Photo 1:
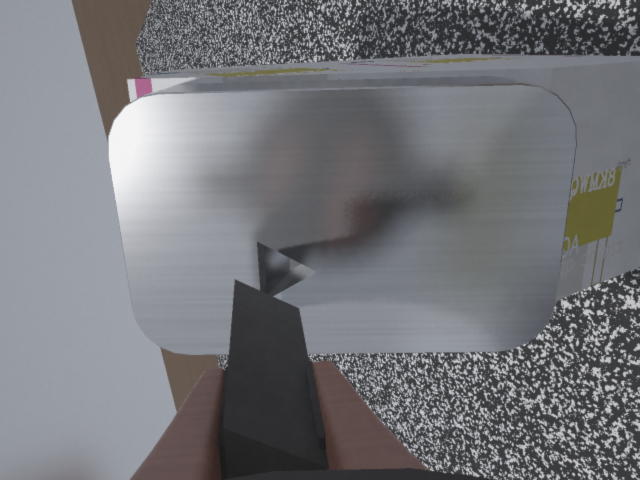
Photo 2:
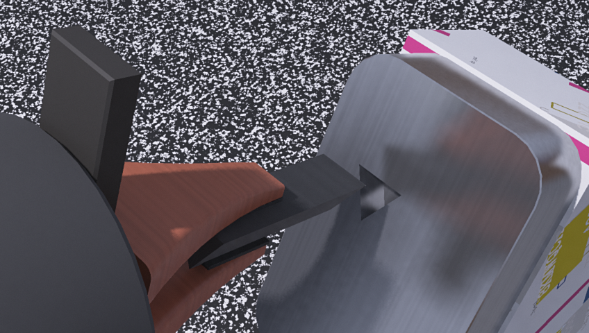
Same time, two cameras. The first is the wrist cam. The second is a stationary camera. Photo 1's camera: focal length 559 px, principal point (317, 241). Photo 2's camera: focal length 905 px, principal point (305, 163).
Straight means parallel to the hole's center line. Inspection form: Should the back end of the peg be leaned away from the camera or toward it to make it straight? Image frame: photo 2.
The back end should be leaned 4° toward the camera.
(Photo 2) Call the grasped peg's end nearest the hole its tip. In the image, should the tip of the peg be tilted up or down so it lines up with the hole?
down
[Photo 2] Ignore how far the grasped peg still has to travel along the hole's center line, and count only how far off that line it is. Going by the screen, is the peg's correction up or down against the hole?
The correction is down on the screen.
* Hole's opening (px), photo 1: (278, 272)
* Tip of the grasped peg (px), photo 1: (257, 311)
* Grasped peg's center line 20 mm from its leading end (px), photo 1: (259, 364)
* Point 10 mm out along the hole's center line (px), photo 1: (273, 292)
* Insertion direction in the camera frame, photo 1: [0.02, -0.34, 0.94]
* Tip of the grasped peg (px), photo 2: (339, 183)
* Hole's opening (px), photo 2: (373, 193)
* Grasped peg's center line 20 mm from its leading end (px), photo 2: (282, 205)
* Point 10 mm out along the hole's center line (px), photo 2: (349, 198)
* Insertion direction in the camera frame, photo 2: [0.64, -0.11, 0.76]
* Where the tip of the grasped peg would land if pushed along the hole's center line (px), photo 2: (369, 176)
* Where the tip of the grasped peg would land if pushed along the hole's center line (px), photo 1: (264, 285)
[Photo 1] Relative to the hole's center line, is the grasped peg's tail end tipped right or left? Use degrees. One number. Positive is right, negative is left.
7
